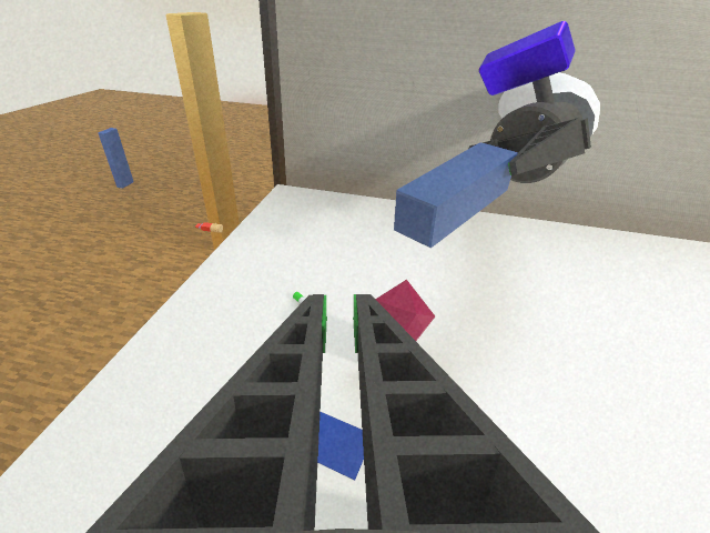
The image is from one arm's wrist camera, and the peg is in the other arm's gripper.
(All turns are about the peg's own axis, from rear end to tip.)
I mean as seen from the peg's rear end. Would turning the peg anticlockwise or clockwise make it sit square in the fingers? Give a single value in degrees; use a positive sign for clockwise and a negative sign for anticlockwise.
27
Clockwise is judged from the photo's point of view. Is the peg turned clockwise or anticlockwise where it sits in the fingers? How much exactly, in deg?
clockwise, 27°
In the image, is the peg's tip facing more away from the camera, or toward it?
toward
